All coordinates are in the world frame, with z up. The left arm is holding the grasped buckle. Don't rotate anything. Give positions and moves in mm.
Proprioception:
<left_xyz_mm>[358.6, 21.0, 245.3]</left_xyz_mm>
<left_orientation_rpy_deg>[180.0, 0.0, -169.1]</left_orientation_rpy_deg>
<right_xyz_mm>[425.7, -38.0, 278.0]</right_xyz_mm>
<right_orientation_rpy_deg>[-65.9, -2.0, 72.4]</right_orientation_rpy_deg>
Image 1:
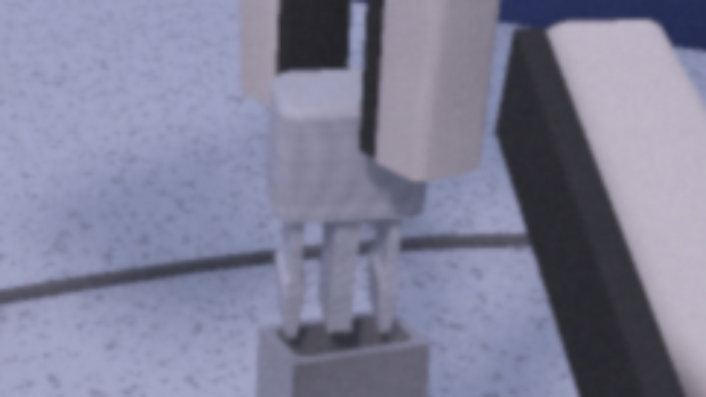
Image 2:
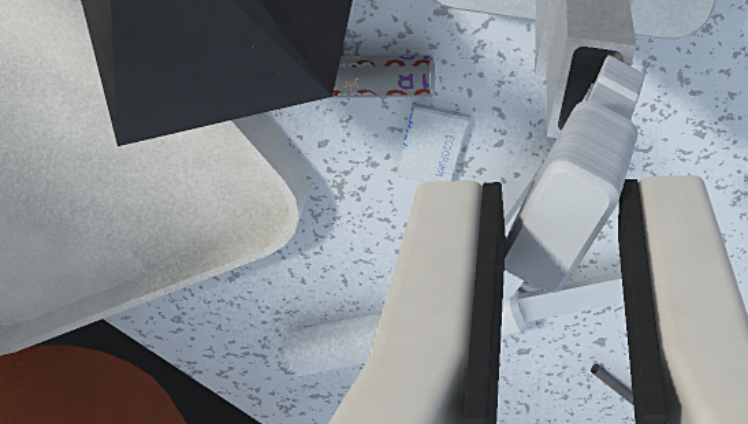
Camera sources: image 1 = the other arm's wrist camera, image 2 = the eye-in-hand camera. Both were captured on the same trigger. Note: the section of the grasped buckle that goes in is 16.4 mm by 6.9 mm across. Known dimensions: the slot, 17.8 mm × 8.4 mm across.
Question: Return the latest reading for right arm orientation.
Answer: [-65.9, -2.0, 72.4]
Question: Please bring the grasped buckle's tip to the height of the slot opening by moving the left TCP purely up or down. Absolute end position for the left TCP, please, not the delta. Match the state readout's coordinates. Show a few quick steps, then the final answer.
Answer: Now at [358.6, 21.0, 245.3]
Move by [0.0, 0.0, -1.4]
x: 358.6 + 0.0 = 358.6
y: 21.0 + 0.0 = 21.0
z: 245.3 - 1.4 = 243.9
So: [358.6, 21.0, 243.9]
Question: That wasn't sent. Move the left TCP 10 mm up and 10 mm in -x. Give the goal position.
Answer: [348.6, 21.0, 255.3]
